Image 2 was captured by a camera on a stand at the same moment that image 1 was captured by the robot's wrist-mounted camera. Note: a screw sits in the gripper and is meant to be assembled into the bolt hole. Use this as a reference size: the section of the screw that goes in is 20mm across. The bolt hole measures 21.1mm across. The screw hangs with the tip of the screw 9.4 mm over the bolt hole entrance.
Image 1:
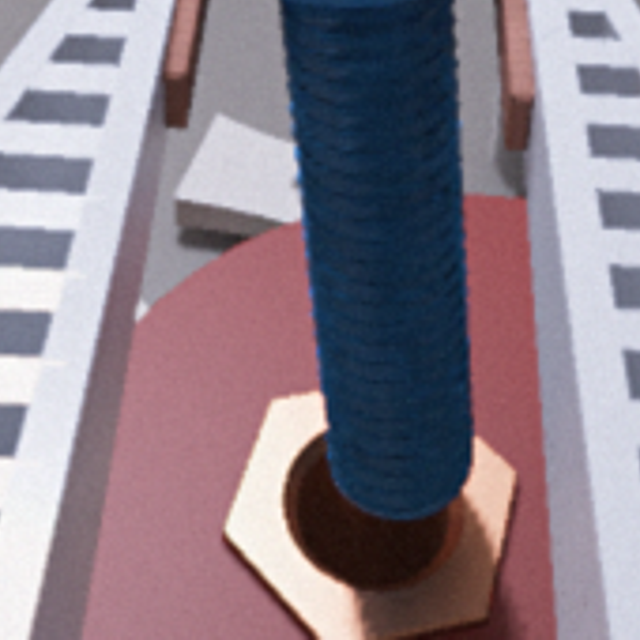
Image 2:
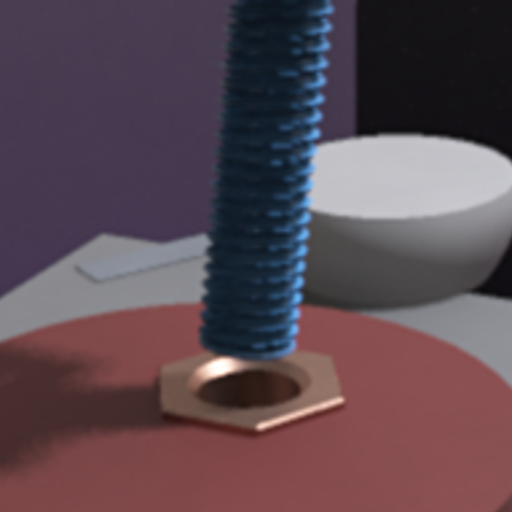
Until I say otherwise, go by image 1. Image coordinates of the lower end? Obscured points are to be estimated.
x=401, y=457
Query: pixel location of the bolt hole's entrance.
x=373, y=500
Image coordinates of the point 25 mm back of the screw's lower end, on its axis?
x=391, y=318
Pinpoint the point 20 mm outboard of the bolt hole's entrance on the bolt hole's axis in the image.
x=380, y=407
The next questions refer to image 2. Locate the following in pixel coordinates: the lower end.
x=246, y=345
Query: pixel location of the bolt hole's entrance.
x=249, y=382
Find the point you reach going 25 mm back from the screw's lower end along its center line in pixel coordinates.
x=258, y=221
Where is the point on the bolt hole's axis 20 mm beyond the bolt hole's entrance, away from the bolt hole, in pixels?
x=246, y=288
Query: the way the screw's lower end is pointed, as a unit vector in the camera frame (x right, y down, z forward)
[-0.06, 0.88, 0.47]
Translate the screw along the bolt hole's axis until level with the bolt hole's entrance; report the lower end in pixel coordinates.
x=247, y=389
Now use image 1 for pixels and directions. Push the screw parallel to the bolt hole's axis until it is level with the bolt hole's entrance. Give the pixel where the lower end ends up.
x=398, y=499
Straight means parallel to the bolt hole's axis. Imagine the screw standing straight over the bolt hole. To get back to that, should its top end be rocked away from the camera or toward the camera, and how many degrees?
Toward the camera, 5.0 degrees.
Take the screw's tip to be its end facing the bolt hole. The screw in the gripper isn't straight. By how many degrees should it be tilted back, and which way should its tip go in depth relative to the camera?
5.0°, tip away from the camera
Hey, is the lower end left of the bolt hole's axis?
no
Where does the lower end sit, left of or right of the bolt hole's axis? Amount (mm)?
right, 3.4 mm
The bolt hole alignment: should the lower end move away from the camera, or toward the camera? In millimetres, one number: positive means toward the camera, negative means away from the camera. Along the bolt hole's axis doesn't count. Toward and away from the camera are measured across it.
0.6
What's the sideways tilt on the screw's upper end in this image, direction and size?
Left, 6.6°
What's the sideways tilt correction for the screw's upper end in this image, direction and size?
Right, 6.6°
